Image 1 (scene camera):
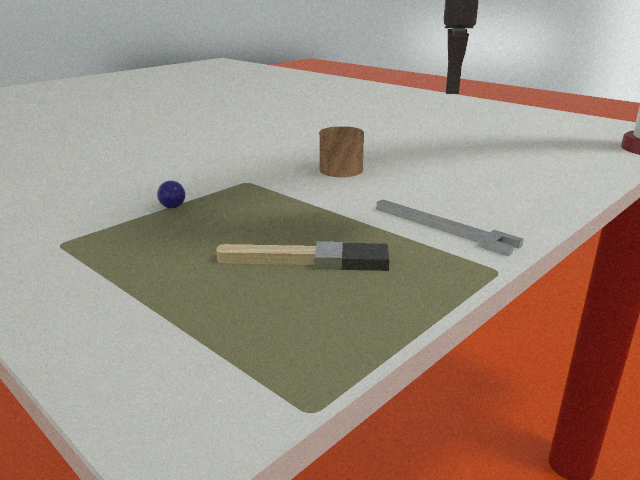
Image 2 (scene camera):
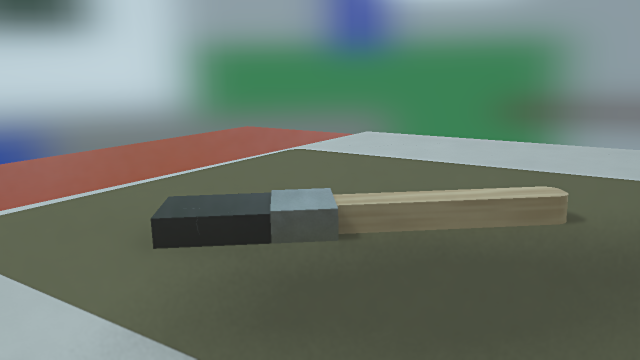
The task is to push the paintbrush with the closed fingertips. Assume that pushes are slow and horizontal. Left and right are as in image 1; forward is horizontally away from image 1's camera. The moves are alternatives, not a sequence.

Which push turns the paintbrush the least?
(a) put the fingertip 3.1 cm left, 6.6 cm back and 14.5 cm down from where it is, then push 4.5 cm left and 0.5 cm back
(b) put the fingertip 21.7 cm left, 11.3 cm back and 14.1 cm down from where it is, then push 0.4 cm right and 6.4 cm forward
(a)

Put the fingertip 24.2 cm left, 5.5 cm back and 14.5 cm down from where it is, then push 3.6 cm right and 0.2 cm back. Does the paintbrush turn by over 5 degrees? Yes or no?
No

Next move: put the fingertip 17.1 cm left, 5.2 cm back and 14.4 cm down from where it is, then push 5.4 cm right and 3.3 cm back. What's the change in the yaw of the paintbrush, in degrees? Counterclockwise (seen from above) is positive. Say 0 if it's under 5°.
0
